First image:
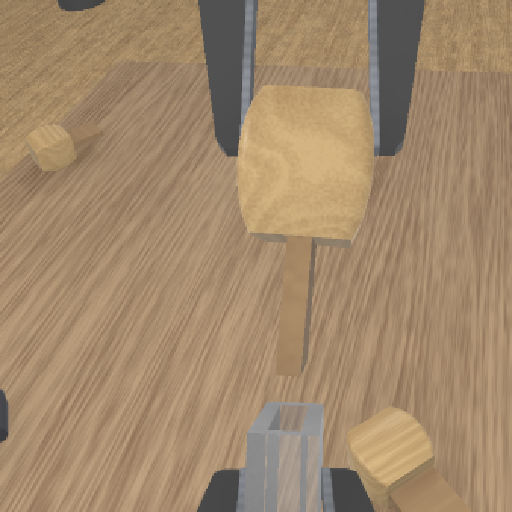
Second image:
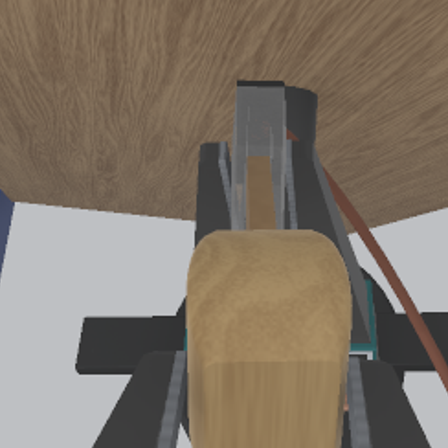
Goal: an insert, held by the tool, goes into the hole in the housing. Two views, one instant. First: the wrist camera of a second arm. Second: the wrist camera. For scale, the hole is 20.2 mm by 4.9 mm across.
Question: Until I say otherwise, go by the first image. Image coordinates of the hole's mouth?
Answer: (289, 416)
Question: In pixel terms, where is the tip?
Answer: (292, 368)
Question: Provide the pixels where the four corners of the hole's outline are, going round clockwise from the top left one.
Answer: (280, 404), (308, 405), (301, 431), (267, 430)
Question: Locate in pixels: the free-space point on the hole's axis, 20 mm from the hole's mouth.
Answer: (293, 289)
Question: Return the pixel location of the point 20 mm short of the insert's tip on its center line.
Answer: (302, 250)
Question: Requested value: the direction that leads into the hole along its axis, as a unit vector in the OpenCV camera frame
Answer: [-0.03, 0.99, -0.14]
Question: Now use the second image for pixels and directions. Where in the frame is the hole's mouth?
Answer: (257, 203)
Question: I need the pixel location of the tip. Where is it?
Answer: (256, 199)
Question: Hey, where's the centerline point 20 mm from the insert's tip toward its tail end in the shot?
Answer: (261, 277)
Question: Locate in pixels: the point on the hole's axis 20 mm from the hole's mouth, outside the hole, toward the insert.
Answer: (256, 276)
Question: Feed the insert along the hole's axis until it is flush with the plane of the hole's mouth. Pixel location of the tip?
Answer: (257, 177)
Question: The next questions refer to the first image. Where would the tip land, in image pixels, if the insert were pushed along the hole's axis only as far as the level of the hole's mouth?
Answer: (291, 409)
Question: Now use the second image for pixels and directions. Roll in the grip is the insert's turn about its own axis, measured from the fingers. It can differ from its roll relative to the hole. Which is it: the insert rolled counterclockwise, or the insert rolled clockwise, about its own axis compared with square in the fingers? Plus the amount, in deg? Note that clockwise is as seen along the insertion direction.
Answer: 0°
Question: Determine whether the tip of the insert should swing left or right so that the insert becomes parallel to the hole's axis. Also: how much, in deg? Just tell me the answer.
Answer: Right, 3°
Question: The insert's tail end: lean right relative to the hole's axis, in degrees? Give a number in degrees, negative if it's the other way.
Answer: 3
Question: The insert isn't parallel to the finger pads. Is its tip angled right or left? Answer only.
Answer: Left
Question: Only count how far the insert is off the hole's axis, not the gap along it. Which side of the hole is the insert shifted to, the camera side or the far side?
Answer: The camera side, 5.8 mm.
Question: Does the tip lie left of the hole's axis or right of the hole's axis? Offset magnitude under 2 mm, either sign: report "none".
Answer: none
